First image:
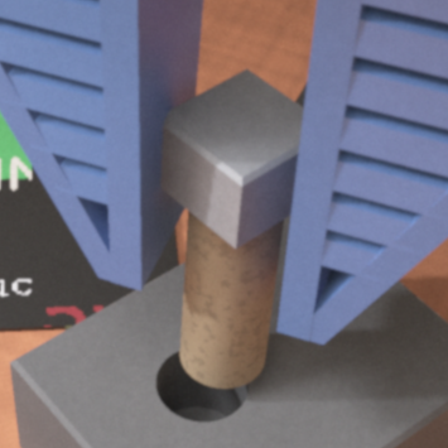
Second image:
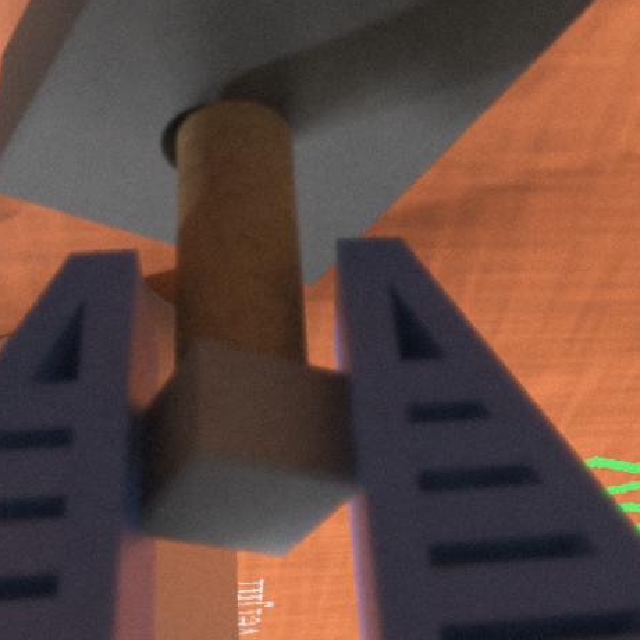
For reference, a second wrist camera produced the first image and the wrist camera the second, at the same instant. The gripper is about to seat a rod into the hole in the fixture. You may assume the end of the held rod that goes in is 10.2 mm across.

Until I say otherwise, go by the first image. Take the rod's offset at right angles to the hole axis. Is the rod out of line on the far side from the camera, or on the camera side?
On the far side from the camera, 2.5 mm.

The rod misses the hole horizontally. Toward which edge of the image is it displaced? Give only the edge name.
right

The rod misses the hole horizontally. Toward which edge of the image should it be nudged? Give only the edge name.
left

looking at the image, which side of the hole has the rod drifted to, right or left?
right

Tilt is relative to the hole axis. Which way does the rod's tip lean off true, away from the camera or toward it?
Toward

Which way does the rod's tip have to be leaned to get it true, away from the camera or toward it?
Away

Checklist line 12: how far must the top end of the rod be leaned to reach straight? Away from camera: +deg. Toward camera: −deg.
-2°
